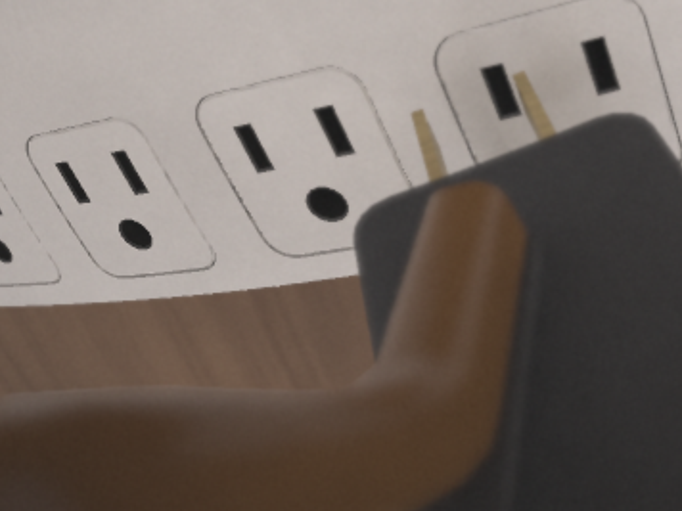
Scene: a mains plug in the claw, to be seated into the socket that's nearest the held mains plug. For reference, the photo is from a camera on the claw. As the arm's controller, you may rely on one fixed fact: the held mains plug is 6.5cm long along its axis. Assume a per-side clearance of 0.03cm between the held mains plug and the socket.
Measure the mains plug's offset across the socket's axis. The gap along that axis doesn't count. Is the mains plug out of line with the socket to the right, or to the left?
left
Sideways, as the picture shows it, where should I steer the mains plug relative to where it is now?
Further right
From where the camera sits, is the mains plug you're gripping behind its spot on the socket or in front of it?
Behind
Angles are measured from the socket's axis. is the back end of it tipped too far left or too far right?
right
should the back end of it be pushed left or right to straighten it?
left
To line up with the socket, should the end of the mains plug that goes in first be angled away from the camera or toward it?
away
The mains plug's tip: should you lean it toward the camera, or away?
away
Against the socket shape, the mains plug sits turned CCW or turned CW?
CW
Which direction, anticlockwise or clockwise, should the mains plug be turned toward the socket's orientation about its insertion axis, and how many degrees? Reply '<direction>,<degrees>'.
anticlockwise,2.2
